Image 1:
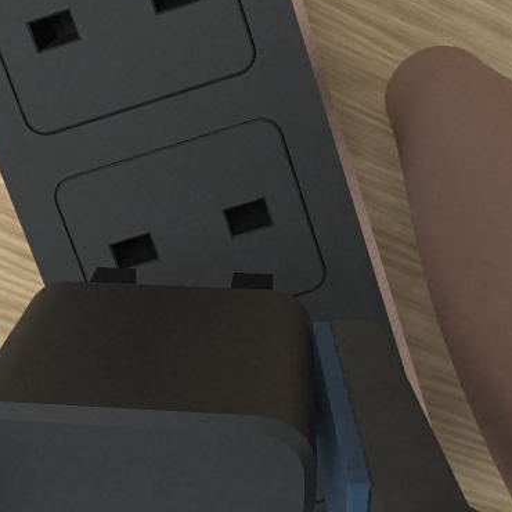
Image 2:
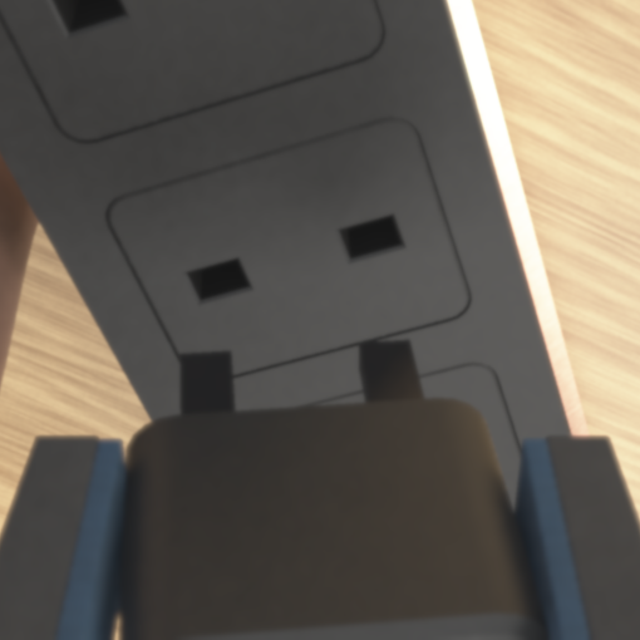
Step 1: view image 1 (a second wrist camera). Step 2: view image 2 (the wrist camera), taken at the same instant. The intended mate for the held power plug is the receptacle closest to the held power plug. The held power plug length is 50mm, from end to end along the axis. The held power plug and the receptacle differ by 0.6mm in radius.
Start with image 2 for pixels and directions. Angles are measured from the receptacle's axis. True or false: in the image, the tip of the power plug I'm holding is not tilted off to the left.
False

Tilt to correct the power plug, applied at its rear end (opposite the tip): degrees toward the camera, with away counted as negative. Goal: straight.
-1.7°

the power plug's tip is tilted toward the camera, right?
no

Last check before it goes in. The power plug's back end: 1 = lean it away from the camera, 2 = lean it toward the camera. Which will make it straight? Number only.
1

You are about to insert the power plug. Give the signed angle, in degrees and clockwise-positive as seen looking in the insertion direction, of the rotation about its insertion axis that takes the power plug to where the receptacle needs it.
-18.1°

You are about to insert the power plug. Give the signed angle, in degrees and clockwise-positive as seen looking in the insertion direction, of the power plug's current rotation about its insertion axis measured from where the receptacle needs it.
+18.1°
